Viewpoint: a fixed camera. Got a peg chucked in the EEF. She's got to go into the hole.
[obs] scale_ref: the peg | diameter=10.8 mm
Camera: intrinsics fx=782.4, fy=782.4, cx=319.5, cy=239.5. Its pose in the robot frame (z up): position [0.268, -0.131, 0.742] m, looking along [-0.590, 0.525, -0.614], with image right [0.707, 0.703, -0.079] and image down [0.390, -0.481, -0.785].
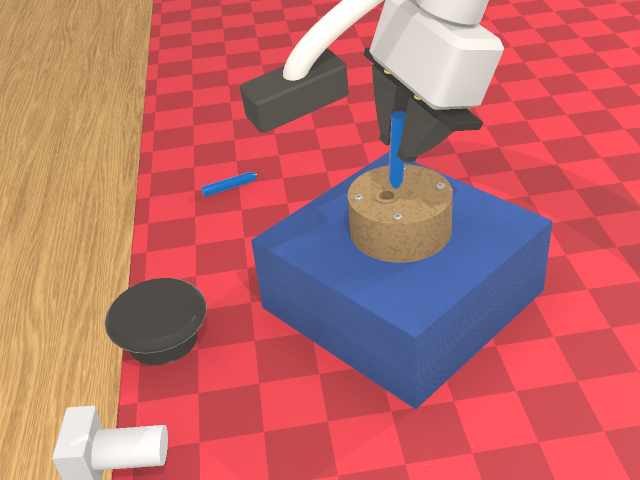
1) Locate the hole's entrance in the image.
(386, 195)
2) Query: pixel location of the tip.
(395, 186)
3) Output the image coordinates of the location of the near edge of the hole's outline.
(386, 199)
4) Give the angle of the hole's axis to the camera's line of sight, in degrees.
55°
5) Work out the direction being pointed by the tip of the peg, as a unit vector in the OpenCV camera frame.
[0.01, 0.79, 0.61]
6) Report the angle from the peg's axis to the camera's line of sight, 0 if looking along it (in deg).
56°
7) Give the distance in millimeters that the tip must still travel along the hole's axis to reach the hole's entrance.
15.1 mm
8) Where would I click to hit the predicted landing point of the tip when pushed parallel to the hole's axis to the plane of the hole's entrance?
(396, 203)
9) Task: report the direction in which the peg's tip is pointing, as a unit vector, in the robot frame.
[-0.04, -0.05, -1.00]
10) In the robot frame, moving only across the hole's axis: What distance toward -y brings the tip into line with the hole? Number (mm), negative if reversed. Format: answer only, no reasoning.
-3.8
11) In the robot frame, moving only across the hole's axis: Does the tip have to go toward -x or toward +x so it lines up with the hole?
-x
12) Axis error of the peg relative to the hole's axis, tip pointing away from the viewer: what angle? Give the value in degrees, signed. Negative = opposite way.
0
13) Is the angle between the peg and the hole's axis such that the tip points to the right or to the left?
left
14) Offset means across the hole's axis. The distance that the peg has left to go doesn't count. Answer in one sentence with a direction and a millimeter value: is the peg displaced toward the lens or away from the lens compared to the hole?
It is displaced 11.1 mm toward the lens.
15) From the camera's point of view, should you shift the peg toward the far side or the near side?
The far side
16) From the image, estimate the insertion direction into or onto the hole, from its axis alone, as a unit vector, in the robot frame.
[0.00, 0.00, -1.00]
